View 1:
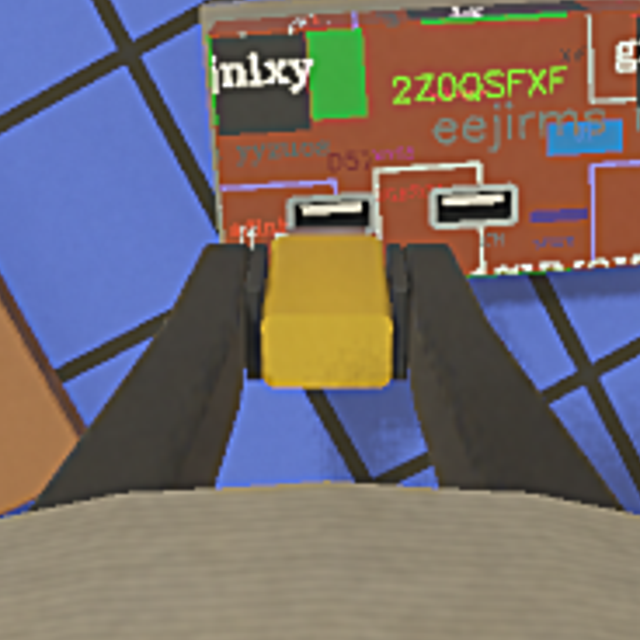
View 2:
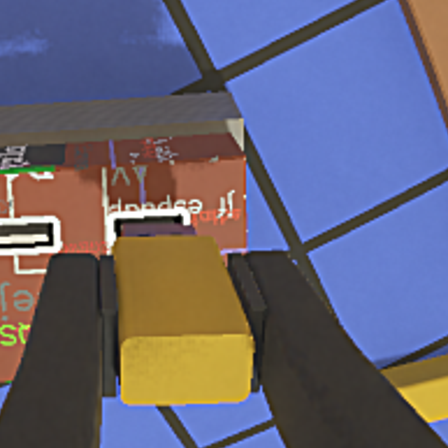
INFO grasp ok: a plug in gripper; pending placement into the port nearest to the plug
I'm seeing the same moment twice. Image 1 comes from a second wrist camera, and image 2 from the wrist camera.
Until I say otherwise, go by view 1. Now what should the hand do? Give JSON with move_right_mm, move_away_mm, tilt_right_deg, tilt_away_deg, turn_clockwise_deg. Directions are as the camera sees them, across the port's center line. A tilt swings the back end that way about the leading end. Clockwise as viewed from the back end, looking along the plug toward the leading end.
{"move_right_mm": 0.8, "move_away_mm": -1.8, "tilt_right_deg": 0, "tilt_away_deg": 0, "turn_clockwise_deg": -4}
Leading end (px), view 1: (326,241)
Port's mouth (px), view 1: (332,215)
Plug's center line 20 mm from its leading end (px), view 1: (326,284)
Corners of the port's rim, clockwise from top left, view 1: (292,203), (369,198), (370,227), (295,231)
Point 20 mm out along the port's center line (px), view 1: (332,253)
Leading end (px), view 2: (157,236)
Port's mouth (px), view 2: (148,228)
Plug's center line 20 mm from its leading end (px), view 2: (168,285)
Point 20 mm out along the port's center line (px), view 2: (157,273)
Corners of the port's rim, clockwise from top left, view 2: (113,218), (182,213), (183,238), (114,243)
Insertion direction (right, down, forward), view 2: [0.00, -0.17, 0.98]
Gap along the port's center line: 8.4 mm
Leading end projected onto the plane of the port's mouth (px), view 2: (153,218)
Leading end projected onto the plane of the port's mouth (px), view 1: (326,226)
